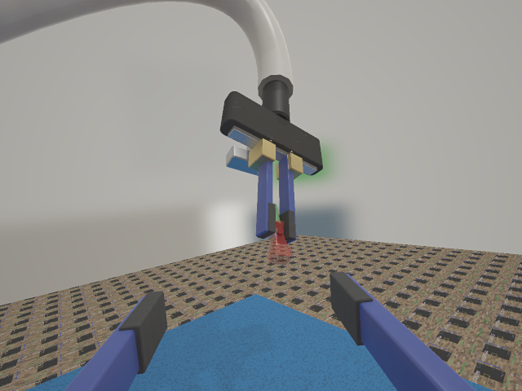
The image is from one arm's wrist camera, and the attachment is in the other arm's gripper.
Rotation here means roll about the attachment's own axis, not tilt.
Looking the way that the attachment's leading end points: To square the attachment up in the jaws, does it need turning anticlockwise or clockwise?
Anticlockwise
